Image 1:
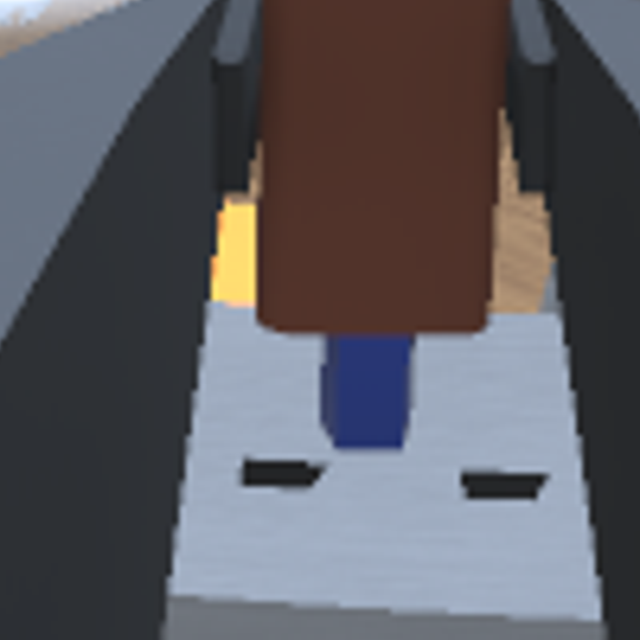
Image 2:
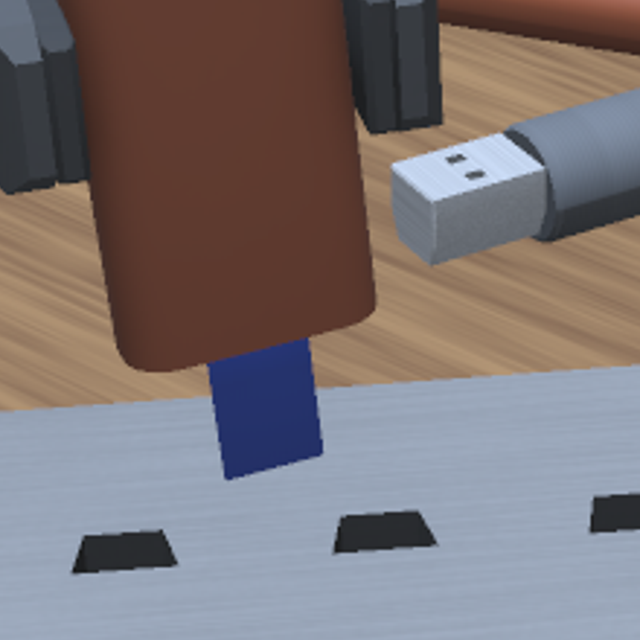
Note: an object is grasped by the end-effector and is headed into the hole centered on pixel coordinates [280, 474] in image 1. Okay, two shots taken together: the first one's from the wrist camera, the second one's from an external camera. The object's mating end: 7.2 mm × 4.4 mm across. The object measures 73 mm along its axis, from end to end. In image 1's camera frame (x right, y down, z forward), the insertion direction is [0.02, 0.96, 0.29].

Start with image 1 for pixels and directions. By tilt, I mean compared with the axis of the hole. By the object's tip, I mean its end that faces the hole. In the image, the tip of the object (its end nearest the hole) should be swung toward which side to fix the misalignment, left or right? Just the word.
right
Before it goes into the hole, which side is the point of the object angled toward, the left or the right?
It's angled toward the left.
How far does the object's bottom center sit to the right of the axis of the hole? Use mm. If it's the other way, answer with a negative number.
7.0
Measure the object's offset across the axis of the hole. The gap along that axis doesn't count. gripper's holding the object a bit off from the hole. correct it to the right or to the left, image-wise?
to the left
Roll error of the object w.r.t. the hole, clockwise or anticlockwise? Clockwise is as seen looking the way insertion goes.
anticlockwise
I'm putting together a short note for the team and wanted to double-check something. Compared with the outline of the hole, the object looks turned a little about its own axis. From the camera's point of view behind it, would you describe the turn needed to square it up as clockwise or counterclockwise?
Clockwise
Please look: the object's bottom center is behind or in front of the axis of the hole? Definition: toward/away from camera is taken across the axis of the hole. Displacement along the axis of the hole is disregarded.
in front
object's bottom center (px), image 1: (366, 437)
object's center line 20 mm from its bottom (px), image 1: (377, 200)
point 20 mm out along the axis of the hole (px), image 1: (269, 247)
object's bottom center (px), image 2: (265, 453)
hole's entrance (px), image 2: (382, 531)
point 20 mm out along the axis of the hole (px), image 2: (373, 283)
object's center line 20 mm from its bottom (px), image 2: (229, 200)
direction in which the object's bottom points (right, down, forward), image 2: [0.06, 0.78, 0.62]
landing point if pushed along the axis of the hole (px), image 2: (269, 516)
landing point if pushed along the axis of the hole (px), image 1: (368, 496)
